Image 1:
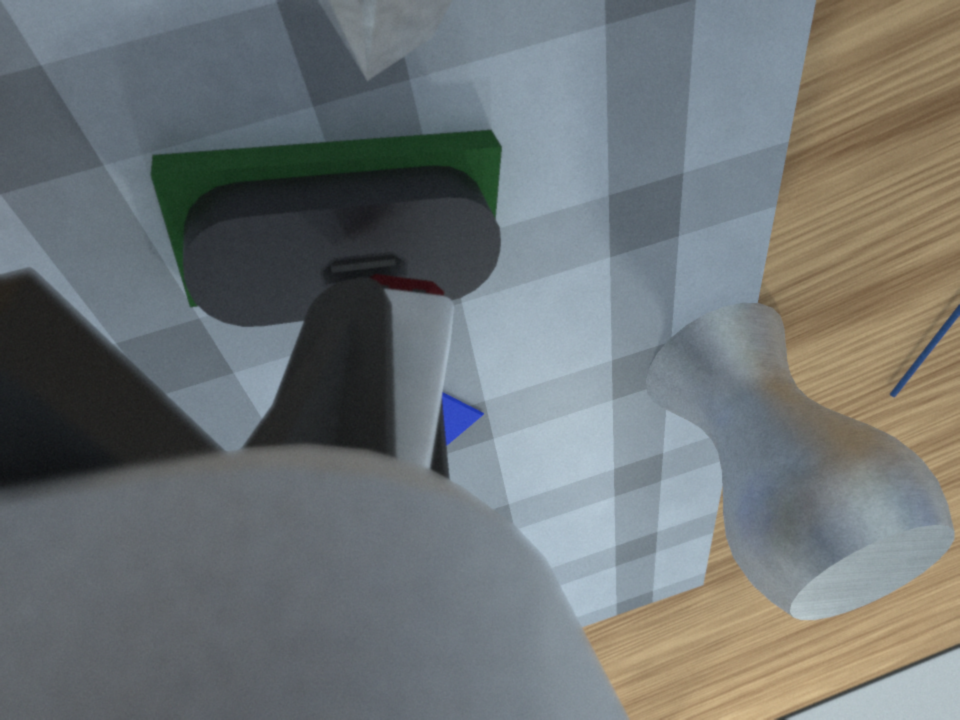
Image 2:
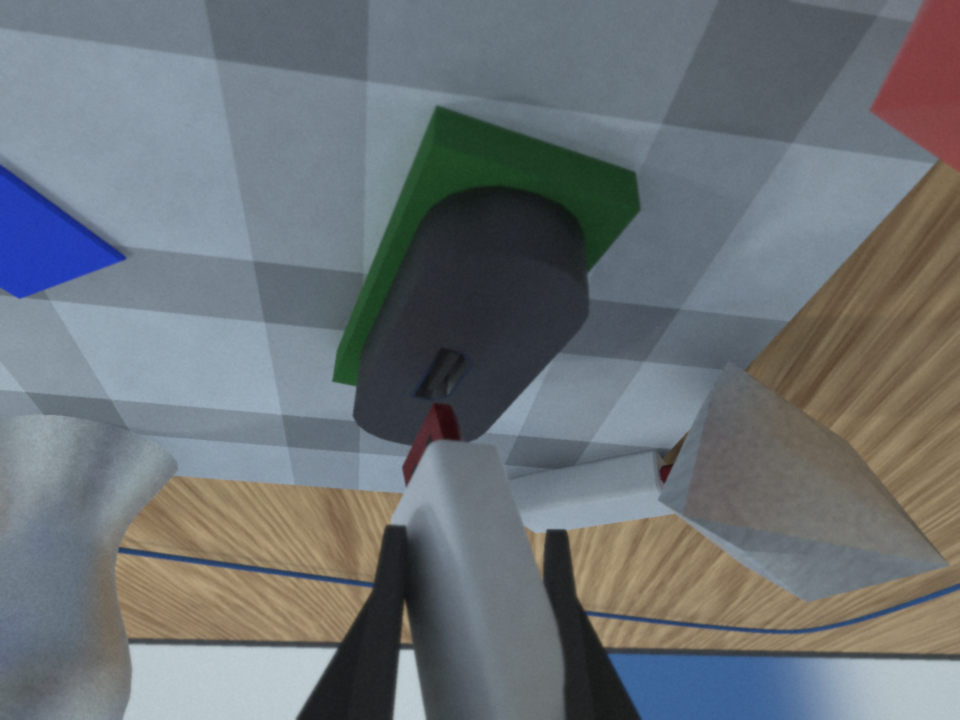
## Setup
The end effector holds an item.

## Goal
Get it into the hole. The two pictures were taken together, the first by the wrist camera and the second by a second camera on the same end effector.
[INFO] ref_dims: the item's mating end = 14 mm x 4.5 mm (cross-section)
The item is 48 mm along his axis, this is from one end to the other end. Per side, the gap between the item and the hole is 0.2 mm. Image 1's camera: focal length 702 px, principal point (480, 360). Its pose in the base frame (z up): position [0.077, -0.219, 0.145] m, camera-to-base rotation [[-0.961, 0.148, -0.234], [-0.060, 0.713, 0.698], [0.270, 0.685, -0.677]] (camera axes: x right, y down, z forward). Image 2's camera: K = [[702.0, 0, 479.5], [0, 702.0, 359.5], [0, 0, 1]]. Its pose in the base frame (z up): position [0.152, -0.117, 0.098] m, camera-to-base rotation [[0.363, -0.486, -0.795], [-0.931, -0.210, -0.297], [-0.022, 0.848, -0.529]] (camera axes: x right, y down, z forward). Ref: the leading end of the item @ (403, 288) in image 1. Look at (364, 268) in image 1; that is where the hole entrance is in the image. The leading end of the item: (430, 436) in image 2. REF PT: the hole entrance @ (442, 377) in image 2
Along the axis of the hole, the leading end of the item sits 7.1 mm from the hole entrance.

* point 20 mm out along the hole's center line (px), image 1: (384, 344)
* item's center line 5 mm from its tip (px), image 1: (399, 303)
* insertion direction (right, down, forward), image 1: [-0.27, -0.68, 0.68]
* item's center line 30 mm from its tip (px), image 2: (477, 622)
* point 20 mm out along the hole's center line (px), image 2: (435, 506)
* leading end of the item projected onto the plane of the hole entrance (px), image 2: (433, 394)
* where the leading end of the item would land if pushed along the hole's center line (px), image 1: (395, 263)
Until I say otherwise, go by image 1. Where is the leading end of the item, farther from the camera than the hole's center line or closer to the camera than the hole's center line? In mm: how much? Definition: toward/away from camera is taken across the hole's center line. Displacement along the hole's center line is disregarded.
farther, 1 mm
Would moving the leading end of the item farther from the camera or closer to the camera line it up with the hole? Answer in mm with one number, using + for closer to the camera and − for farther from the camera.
1
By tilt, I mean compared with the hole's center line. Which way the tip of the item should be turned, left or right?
It should be turned to the left.
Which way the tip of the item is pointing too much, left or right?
It points too much to the right.
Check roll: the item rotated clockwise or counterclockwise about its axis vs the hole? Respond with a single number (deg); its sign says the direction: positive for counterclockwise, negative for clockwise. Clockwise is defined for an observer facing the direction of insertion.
-4
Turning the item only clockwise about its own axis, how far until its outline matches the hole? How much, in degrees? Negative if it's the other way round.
-4
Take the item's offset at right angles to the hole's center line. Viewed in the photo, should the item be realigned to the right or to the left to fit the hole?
Left
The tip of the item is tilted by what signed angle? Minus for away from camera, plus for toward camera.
-12°
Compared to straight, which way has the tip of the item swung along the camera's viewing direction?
Away from the camera
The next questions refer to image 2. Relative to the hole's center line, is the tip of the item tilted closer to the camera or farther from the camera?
farther
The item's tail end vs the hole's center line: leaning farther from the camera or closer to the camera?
closer
